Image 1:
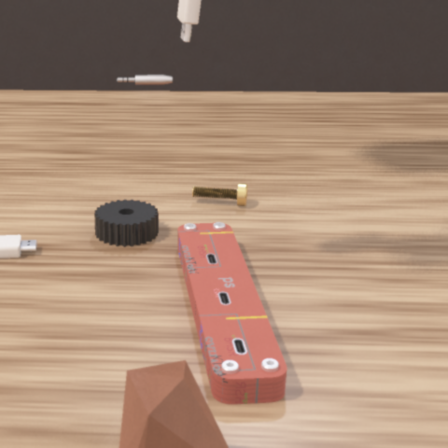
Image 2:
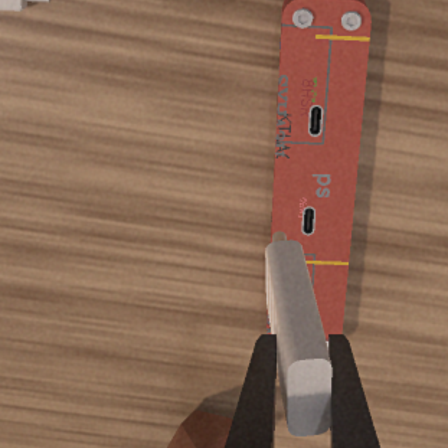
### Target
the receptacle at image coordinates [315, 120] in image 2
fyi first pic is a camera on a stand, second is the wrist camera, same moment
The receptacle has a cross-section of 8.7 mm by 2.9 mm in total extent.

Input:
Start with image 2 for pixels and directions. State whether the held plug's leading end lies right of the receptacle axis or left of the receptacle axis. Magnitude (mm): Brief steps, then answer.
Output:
Tip at (279, 251), receptacle at (315, 120)
Gap along the axis ≈ 87.2 mm
Pushed straight in, it lands at (279, 83)
Its miss has a component of 34.2 px left
Scale that way ≈ 3.59 px/mm
Offset = 34.2 / 3.59 = 9.5 mm
Answer: 9.5 mm left

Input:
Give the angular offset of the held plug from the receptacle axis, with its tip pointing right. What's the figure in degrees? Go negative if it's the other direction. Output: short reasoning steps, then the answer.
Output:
Tip at (279, 251)
30 mm back along its center line: (302, 364)
If it were straight, that would be at (279, 365)
The difference has a component of 23.0 px right
At about 7.17 px/mm, that's 23.0 / 7.17 = 3.2 mm
Its rear end leans asin(3.2 / 30) = 6° that way, so its tip points left
Answer: -6

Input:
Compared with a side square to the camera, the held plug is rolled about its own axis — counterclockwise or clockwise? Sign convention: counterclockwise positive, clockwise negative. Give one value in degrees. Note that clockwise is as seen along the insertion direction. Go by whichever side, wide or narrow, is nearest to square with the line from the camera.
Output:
-9

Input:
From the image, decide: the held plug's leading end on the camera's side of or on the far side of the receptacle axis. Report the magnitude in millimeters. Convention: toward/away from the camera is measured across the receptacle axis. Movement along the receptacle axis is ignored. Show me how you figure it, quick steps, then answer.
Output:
Image 2: tip at (279, 251), receptacle at (315, 120)
Image 1: tip at (185, 39), receptacle at (211, 258)
Let g be the gap along the axis, d the offset away from image 2's camera, and s the offset to the right in image 2
s ≈ -9.5 mm
In image 2 it looks 21.9 mm out along the axis: 0.38 g + 0.92 d + 0.05 s = 21.9
In image 1 it looks 81.7 mm out along the axis: 0.89 g - 0.44 d + 0.12 s = 81.7
Solving: g = 87.3 mm, d = -11.7 mm
Answer: 11.7 mm to the camera's side
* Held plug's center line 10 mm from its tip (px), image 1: (188, 12)
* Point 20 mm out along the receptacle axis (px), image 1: (213, 214)
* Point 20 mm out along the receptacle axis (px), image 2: (318, 150)
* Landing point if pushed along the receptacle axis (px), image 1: (182, 248)
